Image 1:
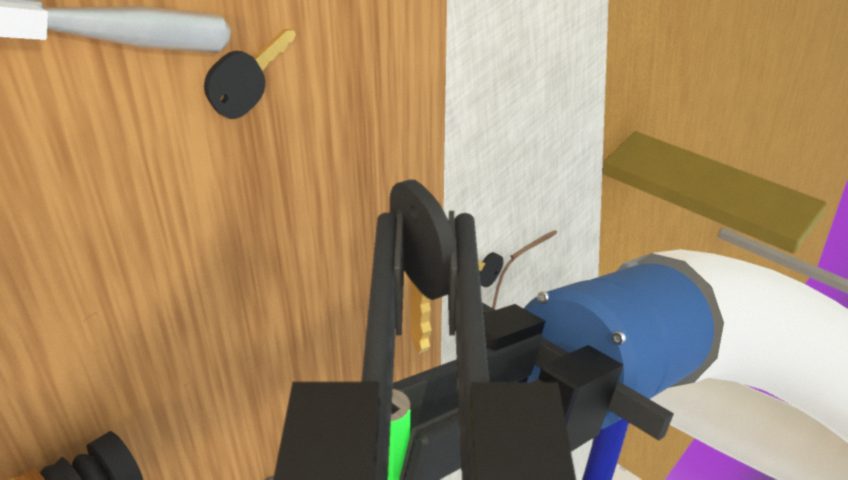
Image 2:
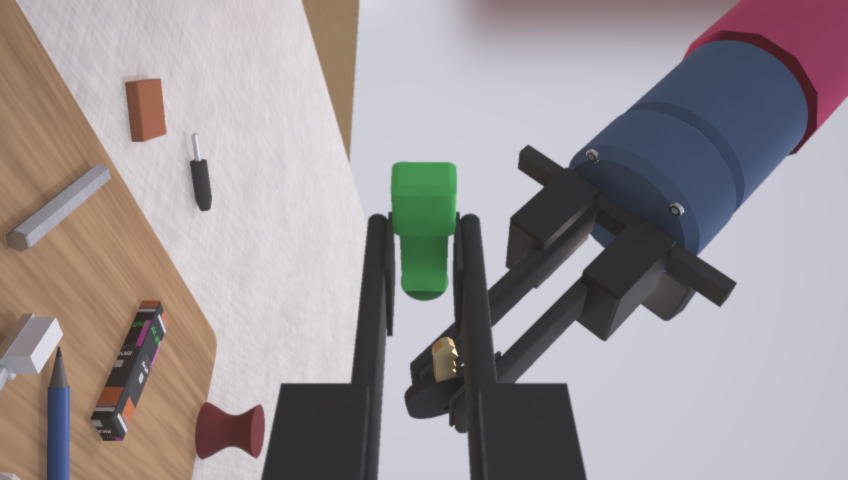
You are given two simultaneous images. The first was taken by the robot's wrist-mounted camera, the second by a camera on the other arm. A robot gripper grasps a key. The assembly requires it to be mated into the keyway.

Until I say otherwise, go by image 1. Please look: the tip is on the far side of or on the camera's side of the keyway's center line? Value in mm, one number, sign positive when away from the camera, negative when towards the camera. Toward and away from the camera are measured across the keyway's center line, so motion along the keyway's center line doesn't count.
+1

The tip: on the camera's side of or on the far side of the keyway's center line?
far side

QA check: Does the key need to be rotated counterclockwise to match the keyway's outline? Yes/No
Yes

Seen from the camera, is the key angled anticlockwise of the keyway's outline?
No

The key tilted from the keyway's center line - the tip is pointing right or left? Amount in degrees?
1° right

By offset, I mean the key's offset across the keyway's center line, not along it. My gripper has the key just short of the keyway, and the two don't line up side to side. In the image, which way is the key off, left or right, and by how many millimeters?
Right, 9 mm

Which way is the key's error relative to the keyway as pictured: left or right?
Right

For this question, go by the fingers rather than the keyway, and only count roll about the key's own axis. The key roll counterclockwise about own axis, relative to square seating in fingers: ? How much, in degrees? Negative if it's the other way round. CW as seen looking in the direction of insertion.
+29

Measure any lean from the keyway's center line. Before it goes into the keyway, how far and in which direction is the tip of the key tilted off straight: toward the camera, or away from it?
4° away from the camera

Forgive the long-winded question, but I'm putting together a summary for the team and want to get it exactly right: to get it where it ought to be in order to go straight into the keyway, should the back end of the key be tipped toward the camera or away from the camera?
Away

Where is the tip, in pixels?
[421, 349]

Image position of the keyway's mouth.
[387, 404]

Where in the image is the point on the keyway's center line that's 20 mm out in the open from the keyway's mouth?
[386, 350]

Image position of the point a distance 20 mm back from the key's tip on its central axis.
[421, 292]

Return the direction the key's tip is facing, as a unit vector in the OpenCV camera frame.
[0.00, 0.81, 0.59]

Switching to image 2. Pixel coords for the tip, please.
[444, 341]

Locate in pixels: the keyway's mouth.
[424, 280]

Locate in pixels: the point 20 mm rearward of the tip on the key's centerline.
[445, 371]

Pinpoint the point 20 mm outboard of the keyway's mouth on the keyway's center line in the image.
[424, 320]

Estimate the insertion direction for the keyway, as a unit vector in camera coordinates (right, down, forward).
[0.00, -0.61, -0.79]

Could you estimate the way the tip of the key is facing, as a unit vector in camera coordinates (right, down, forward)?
[-0.04, -0.56, -0.82]

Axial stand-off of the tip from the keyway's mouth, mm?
19 mm

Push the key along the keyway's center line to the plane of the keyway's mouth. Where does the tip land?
[446, 303]

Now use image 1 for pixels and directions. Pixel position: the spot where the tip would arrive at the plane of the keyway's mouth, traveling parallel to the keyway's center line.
[419, 402]
